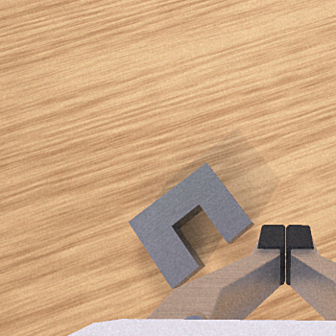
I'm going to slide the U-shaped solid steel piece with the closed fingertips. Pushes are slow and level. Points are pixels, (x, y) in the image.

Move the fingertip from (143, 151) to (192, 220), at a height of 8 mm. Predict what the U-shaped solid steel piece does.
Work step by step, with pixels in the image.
In the image, it goes mostly down.
The center of mass is at (191, 220).
The push's line passes through the center of mass.
Pushing down, through the center of mass, slides it with almost no turn.
Answer: It slides along with almost no turn.
